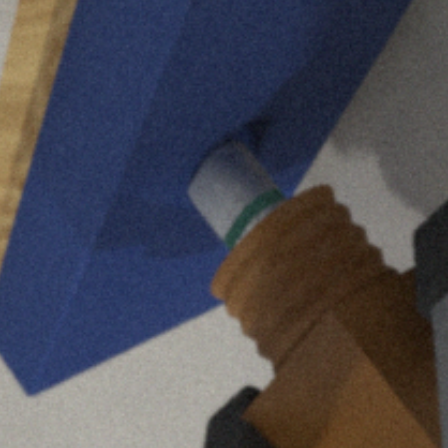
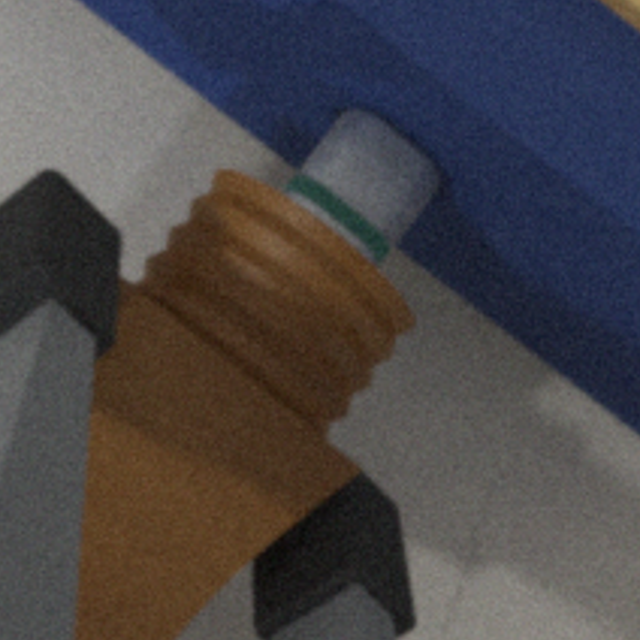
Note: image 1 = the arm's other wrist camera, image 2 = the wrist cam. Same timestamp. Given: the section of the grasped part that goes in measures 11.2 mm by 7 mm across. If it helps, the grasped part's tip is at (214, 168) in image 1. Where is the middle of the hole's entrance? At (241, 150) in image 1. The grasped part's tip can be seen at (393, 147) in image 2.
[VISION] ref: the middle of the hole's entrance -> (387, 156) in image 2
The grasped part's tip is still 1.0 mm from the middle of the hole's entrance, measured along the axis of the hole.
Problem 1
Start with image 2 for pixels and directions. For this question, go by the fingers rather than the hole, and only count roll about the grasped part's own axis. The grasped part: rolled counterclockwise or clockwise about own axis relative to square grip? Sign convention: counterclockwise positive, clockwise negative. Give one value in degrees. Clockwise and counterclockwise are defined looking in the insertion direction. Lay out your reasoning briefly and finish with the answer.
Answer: Across its tip, its midline runs from (349, 111) to (437, 183)
Square in the fingers, that would run from (358, 108) to (427, 185)
So it's rolled about 22° counterclockwise
Answer: 22

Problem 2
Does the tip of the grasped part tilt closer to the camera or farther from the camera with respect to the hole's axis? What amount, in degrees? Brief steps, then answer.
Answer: If it were straight, the grasped part would be seen about 68° from end-on
It's seen about 69° from end-on
Its tail end leans 69 - 68 = 1° farther from the camera, so its tip points closer to the camera
Answer: closer, 1°

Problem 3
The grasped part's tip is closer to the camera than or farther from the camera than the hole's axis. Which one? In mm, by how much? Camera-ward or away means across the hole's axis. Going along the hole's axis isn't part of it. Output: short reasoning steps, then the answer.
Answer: Image 2: tip at (393, 147), hole at (387, 156)
Image 1: tip at (214, 168), hole at (241, 150)
Let g be the gap along the axis, d the offset away from image 2's camera, and s the offset to the right in image 2
s ≈ -0.1 mm
In image 2 it looks -1.0 mm out along the axis: 0.93 g + 0.36 d = -1.0
In image 1 it looks -4.2 mm across the axis (right is positive): 0.78 d + 0.63 s = -4.2
Solving: g = 1.0 mm, d = -5.3 mm
Answer: closer, 5.3 mm

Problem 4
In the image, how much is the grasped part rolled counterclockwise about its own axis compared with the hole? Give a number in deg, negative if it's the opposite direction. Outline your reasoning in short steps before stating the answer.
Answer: Across its tip, its midline runs from (349, 111) to (437, 183)
Matched to the hole, that would run from (348, 112) to (438, 181)
So it's rolled about 6° clockwise
Answer: -6
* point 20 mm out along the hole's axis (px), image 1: (330, 267)
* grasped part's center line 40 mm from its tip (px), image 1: (402, 411)
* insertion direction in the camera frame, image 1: [-0.59, -0.79, 0.16]
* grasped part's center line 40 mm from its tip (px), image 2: (130, 489)
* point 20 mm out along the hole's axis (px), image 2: (262, 316)
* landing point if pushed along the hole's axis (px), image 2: (400, 139)
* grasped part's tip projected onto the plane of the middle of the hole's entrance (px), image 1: (210, 162)

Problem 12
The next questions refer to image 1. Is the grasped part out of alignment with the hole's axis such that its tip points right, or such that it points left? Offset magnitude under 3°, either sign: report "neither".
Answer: neither
